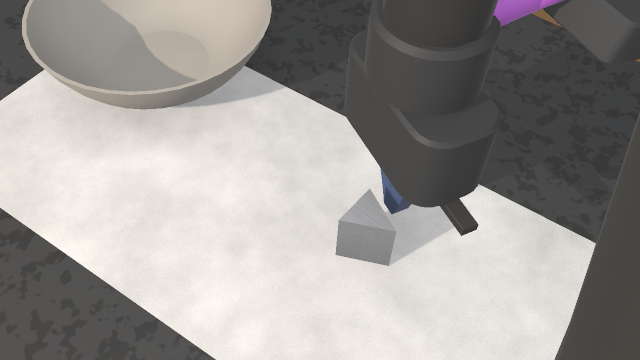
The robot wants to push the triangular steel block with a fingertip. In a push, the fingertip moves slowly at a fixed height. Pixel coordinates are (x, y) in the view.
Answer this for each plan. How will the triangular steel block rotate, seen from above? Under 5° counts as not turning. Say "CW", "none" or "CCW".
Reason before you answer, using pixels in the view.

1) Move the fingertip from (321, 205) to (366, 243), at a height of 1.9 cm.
Center of mass: (365, 231)
Looking along the push, its line passes 0.6 cm right of the center of mass.
Pushing on the right turns it counterclockwise.
Answer: CCW
